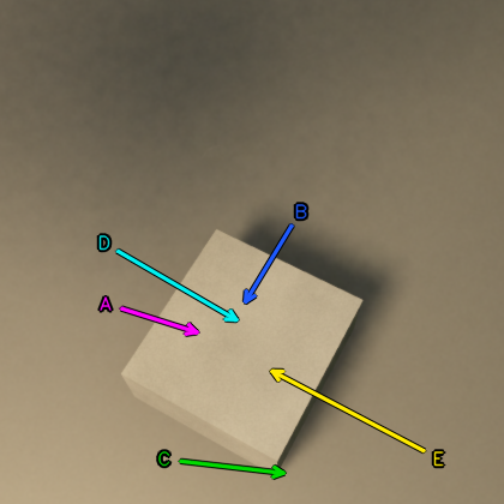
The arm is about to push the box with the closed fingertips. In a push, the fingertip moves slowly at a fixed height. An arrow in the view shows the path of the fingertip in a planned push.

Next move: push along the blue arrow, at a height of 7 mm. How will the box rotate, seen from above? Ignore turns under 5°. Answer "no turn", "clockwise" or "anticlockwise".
anticlockwise
